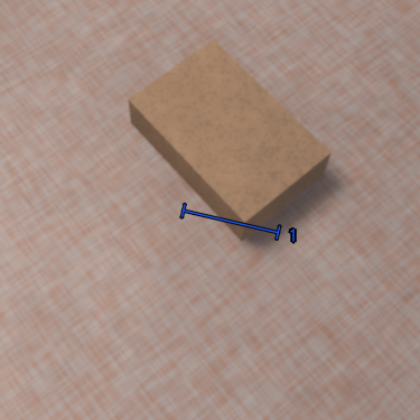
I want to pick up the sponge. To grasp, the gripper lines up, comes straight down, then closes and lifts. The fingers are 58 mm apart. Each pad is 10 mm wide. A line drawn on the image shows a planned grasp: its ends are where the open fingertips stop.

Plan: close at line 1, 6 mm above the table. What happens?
It slips out as the fingers close.
